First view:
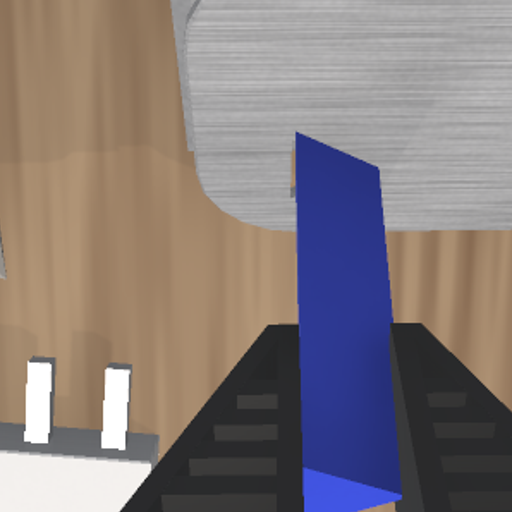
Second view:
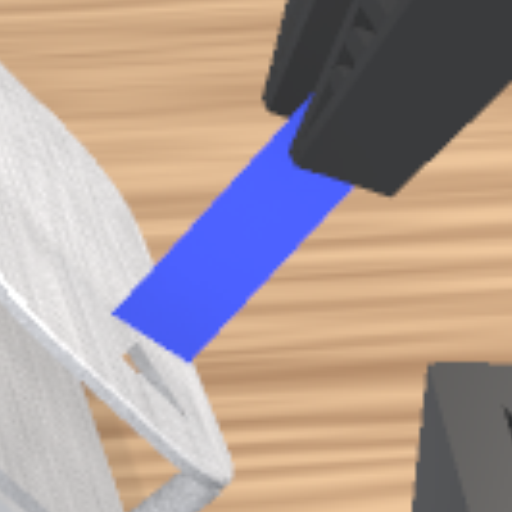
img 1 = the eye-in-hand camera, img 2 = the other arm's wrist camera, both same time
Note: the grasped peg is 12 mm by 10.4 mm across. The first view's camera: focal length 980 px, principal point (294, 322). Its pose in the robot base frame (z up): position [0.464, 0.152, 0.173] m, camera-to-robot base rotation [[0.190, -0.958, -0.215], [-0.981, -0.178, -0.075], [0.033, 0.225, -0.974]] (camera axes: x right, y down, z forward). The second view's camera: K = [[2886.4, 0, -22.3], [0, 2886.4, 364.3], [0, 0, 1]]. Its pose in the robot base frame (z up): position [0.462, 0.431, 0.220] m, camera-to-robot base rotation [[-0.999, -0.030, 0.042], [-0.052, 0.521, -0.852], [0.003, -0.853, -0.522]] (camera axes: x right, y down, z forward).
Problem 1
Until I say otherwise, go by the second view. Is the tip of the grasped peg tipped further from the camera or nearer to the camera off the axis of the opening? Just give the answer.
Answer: further

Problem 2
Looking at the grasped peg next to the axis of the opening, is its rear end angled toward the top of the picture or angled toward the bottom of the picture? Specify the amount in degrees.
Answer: 7° up
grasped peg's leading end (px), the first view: (323, 168)
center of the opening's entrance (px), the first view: (318, 170)
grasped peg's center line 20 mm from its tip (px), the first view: (328, 290)
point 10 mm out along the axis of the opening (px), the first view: (321, 233)
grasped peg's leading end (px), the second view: (144, 323)
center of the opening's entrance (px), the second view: (149, 372)
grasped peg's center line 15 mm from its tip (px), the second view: (229, 230)
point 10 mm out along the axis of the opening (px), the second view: (214, 319)
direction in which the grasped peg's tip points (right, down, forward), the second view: [-0.63, 0.70, 0.34]
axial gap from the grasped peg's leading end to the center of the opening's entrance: 3.9 mm
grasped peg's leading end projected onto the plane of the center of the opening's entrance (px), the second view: (119, 344)
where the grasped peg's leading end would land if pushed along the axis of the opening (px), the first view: (322, 143)
